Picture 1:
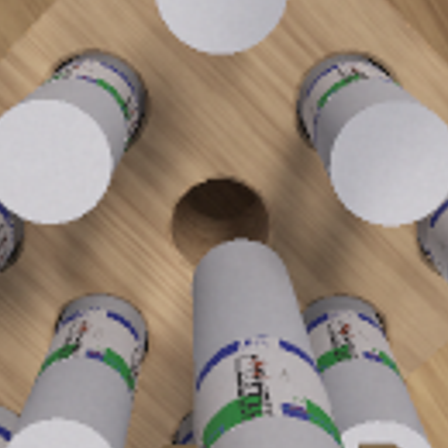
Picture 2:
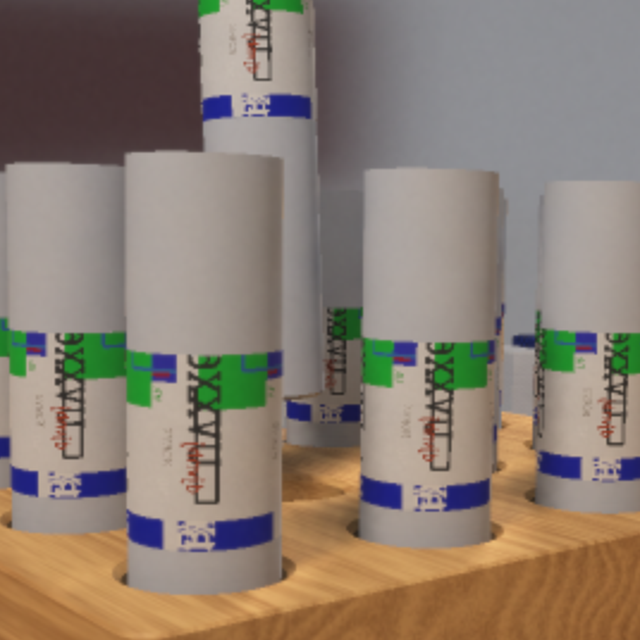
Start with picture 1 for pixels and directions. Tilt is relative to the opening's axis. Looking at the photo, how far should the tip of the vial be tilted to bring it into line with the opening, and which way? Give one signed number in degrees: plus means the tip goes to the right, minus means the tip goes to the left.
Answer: 2°

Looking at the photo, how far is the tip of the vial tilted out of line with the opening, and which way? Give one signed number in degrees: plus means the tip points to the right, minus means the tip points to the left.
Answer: -2°

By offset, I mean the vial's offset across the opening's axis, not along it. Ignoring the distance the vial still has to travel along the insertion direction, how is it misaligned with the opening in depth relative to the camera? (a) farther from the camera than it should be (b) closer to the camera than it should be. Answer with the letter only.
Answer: a

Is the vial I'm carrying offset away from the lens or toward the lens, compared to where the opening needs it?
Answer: It's offset away from the lens.

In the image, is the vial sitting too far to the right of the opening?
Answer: Yes
